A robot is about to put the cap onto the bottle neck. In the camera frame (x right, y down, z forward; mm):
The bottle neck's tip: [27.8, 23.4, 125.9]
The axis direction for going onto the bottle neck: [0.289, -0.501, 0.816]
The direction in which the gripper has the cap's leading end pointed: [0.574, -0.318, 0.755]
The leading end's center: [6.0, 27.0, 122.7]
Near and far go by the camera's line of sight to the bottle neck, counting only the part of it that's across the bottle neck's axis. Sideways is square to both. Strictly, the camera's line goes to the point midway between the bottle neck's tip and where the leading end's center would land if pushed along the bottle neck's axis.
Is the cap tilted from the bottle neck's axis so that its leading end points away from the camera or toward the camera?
away

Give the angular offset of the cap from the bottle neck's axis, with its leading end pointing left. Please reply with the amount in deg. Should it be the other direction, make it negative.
-19

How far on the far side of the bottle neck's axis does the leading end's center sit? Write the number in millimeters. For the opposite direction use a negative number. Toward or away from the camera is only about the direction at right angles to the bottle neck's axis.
4

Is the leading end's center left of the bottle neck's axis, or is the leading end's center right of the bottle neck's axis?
left
